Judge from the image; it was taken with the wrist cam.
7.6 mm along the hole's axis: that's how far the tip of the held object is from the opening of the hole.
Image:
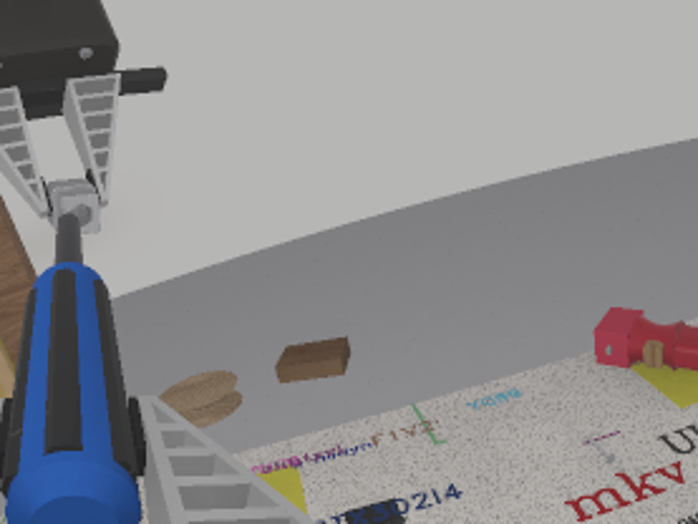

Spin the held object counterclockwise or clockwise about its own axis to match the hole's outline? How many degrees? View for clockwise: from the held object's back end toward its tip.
Unclear from this view: probably between 18° clockwise and 10° counterclockwise. I'd look again from closer, or from another side.
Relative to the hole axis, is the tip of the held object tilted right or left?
right
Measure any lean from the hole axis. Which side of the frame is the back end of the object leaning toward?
Left
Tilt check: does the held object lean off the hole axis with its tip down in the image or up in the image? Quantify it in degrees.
up, 1°
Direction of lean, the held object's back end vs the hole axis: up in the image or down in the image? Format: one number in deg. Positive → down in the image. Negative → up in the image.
1
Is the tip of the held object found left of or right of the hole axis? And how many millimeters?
left, 6 mm
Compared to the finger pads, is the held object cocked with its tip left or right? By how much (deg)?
0°
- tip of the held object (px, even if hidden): [68, 222]
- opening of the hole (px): [81, 215]
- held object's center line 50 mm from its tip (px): [69, 273]
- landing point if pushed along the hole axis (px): [63, 217]
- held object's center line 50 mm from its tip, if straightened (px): [108, 268]
